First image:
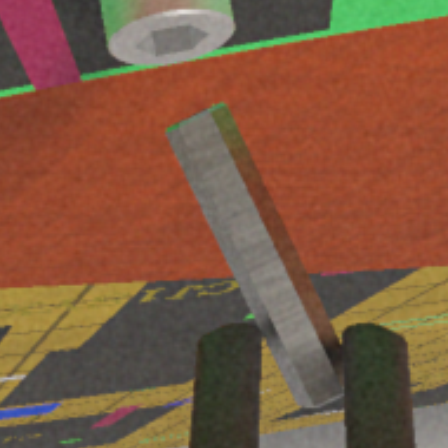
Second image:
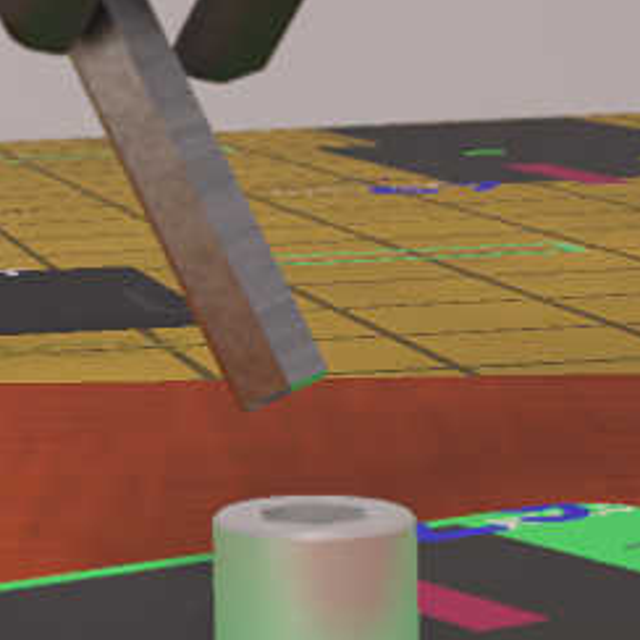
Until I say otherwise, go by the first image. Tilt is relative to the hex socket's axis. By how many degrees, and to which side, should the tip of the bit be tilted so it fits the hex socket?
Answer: 15.0° to the right
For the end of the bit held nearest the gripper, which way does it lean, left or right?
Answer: right
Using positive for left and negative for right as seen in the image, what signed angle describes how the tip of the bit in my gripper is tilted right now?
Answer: 15.0°
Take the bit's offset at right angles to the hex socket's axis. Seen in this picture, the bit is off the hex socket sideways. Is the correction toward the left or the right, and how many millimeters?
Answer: Toward the left, 0.9 mm
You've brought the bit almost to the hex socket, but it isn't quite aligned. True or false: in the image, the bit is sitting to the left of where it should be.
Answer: False
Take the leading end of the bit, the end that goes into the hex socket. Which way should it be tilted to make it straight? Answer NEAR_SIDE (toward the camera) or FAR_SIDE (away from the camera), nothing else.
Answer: FAR_SIDE
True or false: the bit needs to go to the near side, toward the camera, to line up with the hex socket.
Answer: True
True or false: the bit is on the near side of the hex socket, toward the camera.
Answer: False
